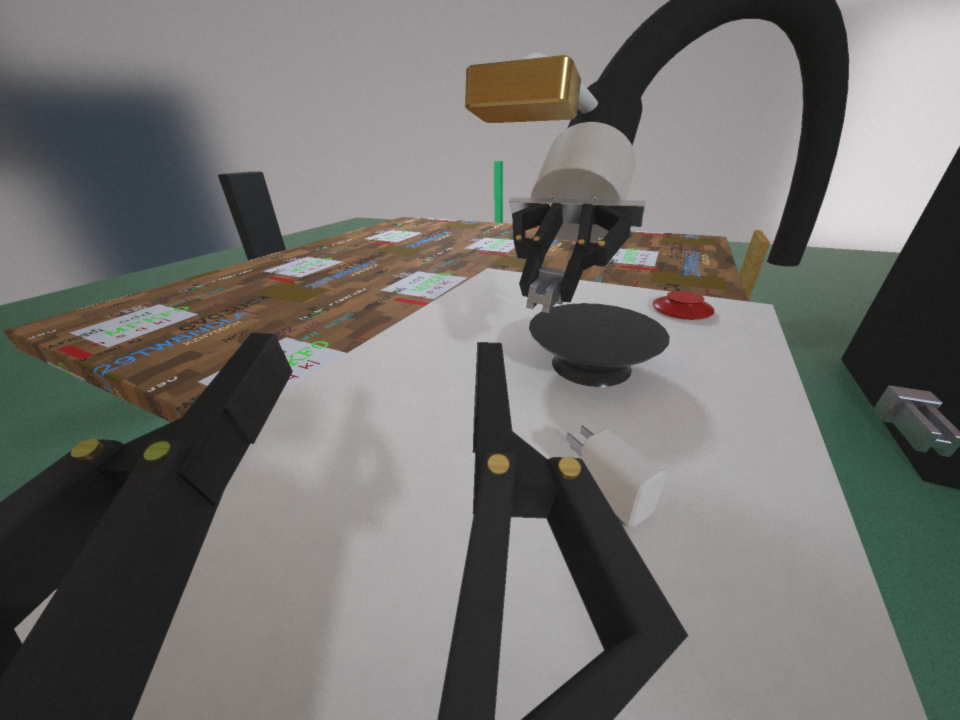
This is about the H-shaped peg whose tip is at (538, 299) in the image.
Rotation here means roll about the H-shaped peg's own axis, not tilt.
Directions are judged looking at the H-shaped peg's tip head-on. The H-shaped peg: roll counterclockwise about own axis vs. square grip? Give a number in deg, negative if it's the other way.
-6
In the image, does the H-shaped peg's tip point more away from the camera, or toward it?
toward
